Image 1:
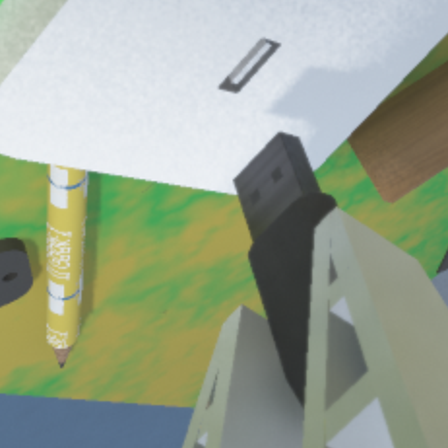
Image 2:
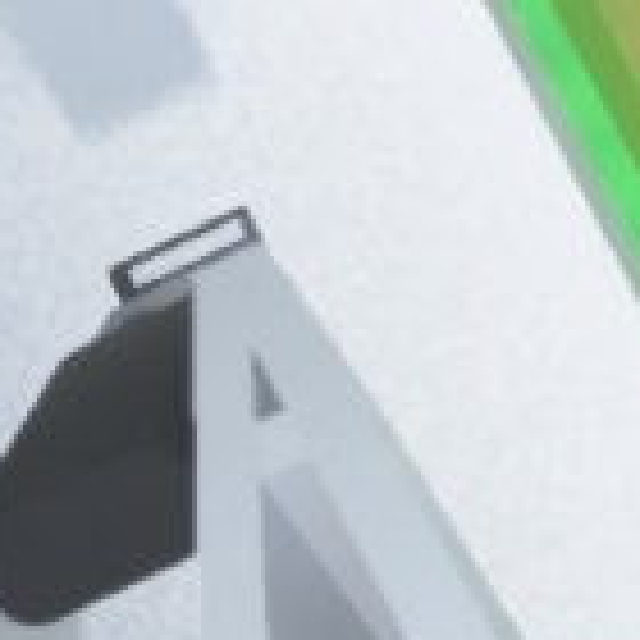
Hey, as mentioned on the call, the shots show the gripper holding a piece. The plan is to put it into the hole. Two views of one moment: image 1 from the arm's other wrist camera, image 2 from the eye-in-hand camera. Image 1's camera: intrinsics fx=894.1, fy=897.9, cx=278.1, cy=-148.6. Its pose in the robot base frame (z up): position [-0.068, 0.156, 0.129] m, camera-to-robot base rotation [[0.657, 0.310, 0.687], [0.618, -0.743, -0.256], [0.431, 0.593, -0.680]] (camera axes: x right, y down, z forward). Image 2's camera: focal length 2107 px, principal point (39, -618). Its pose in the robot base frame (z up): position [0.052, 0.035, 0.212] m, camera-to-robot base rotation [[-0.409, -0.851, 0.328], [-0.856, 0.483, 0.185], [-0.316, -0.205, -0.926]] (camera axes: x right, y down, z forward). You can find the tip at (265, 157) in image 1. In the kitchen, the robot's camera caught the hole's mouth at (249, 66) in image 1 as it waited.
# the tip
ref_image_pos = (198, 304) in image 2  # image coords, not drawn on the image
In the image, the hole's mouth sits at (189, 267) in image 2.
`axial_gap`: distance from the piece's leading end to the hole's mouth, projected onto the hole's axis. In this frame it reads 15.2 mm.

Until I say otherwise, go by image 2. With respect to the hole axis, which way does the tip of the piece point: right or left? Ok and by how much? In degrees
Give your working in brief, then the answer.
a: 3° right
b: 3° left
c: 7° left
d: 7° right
Tip at (198, 304)
30 mm back along its center line: (114, 489)
If it were straight, that would be at (84, 458)
The difference has a component of 29.3 px right
At about 17.74 px/mm, that's 29.3 / 17.74 = 1.7 mm
Its back end leans asin(1.7 / 30) = 3° that way, so its tip points left
=> b
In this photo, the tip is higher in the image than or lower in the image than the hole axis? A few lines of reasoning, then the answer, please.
Tip at (198, 304), hole at (189, 267)
Gap along the axis ≈ 15.2 mm
Pushed straight in, it lands at (241, 247)
Its miss has a component of 24.1 px up in the image
Scale that way ≈ 13.86 px/mm
Offset = 24.1 / 13.86 = 1.7 mm
=> higher
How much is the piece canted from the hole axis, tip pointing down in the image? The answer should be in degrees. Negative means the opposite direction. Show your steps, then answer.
Tip at (198, 304)
30 mm back along its center line: (114, 489)
If it were straight, that would be at (84, 458)
The difference has a component of 28.5 px down in the image
At about 19.37 px/mm, that's 28.5 / 19.37 = 1.5 mm
Its back end leans asin(1.5 / 30) = 3° that way, so its tip points up in the image
=> -3
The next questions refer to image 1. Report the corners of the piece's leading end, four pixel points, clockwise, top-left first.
(278, 129), (299, 135), (252, 184), (231, 179)
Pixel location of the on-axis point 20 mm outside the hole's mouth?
(295, 164)
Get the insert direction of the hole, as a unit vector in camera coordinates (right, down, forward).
[-0.38, -0.56, 0.73]
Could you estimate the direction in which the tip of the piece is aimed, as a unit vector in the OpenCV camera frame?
[-0.31, -0.56, 0.77]
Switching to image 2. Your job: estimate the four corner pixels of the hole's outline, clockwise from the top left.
(104, 269), (246, 202), (276, 265), (133, 332)
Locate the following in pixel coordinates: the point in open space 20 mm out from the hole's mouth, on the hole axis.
(125, 347)
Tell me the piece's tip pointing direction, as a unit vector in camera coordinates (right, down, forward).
[0.23, 0.09, 0.97]
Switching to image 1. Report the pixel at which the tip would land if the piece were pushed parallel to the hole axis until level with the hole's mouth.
(232, 83)
